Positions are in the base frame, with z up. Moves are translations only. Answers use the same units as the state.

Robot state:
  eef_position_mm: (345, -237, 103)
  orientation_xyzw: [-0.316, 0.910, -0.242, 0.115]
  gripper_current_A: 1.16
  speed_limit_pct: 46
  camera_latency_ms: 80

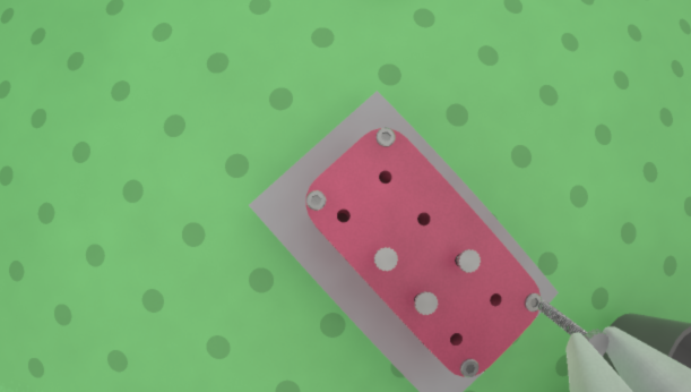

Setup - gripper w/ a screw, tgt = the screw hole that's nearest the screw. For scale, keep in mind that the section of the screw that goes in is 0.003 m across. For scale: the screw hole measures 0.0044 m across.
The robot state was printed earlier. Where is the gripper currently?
(345, -237, 103)
